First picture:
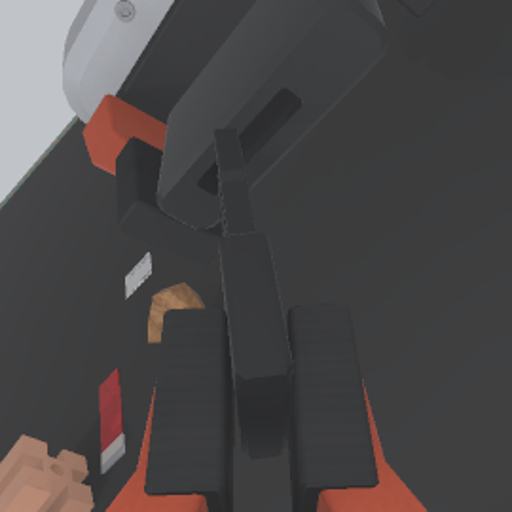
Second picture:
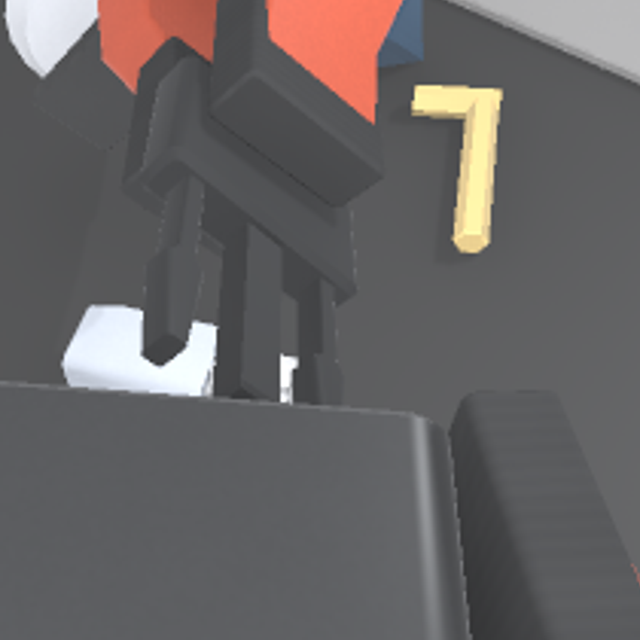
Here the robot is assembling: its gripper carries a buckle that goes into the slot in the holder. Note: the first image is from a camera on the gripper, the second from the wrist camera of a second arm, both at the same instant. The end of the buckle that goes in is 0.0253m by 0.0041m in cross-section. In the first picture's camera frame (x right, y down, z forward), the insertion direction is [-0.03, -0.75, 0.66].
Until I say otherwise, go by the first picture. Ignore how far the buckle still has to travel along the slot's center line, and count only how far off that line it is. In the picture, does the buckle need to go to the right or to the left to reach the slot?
It needs to go to the right.
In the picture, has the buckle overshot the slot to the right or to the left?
It has overshot to the left.
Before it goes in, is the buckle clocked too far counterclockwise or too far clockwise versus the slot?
counterclockwise
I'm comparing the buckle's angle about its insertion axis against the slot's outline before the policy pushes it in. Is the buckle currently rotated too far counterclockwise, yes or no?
Yes.
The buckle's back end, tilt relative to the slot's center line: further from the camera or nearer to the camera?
Further
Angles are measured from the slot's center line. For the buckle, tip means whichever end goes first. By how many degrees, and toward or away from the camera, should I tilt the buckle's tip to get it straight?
5 degrees, away from the camera.
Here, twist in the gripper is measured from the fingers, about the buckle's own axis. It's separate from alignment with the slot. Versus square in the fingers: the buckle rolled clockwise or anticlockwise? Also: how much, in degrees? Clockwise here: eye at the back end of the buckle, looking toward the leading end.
0°
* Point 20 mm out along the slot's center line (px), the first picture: (247, 220)
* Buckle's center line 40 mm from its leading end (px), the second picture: (255, 170)
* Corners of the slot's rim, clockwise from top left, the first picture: (283, 85), (305, 102), (215, 196), (194, 184)
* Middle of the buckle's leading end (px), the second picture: (245, 406)
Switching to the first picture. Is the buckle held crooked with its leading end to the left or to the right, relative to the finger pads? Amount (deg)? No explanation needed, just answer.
Left, 6°
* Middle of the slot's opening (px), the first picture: (246, 145)
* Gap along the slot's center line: 3 mm
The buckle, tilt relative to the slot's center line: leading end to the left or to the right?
Left
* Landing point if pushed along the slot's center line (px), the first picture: (229, 167)
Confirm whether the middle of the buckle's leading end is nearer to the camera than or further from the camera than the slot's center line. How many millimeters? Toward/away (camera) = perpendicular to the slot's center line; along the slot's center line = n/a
Further, 5 mm
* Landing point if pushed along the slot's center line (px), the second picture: (244, 434)
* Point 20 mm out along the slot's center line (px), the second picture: (195, 266)
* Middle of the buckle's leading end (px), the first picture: (228, 178)
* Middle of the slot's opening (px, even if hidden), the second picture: (180, 427)
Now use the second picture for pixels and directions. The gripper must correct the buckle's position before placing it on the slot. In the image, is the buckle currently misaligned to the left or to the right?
To the right
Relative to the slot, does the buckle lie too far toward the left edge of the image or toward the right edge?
It lies too far toward the right edge.
